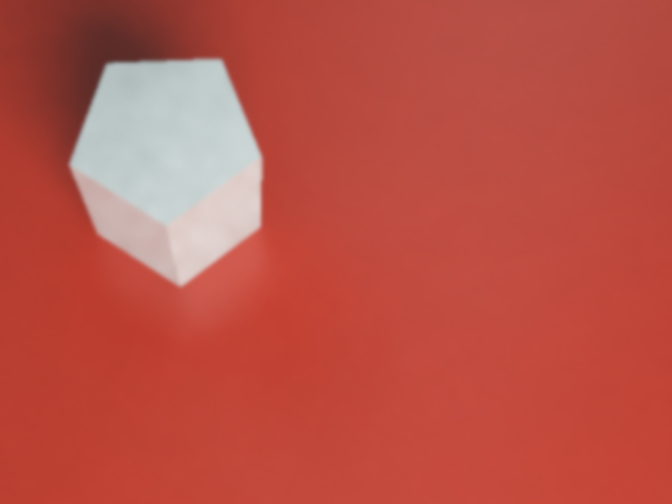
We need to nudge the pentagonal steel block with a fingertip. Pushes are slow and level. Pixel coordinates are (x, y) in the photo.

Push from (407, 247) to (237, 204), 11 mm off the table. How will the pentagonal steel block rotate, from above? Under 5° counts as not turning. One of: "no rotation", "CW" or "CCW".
no rotation
